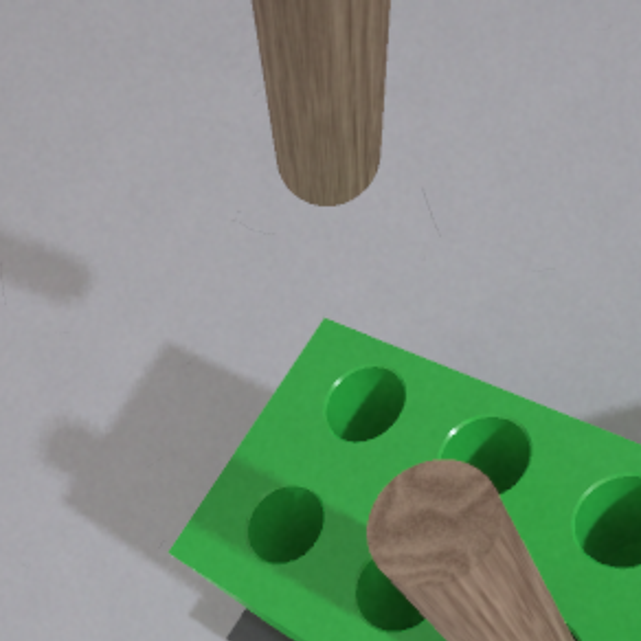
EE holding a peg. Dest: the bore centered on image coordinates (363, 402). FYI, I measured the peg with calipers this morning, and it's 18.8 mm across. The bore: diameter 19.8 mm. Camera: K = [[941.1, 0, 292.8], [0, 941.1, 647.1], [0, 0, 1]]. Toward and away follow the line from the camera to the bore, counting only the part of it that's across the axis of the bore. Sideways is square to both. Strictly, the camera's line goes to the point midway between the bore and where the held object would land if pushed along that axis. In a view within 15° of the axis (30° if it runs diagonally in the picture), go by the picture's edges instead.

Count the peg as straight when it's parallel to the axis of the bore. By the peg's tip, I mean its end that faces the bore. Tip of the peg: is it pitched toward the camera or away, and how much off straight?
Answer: Away, 26°
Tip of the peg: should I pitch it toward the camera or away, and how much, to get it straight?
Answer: Toward, 26°
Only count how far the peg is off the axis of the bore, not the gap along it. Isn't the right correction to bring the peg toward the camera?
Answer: Yes
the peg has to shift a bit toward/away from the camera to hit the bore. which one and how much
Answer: toward, 5 mm
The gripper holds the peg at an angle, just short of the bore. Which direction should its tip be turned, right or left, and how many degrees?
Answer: Right, 10 degrees
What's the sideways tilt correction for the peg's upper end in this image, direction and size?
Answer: Left, 10°
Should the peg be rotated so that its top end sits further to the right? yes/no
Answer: no
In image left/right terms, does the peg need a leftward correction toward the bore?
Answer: Yes
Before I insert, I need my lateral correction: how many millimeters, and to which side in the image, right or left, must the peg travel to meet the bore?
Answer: 19 mm, left
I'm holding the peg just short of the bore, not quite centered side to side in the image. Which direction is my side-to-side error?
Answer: Rightward.
